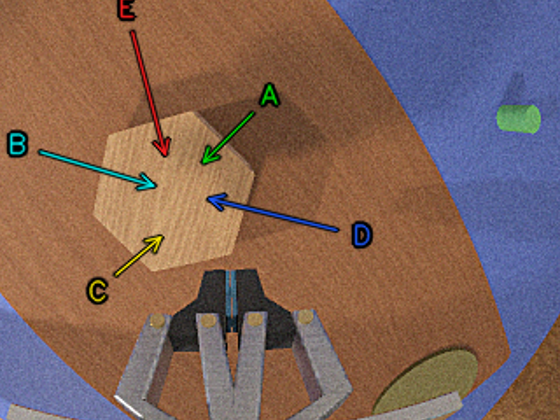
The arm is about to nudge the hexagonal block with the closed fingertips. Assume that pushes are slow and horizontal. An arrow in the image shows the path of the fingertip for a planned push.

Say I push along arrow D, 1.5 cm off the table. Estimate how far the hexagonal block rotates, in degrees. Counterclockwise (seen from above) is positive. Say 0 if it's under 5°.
0
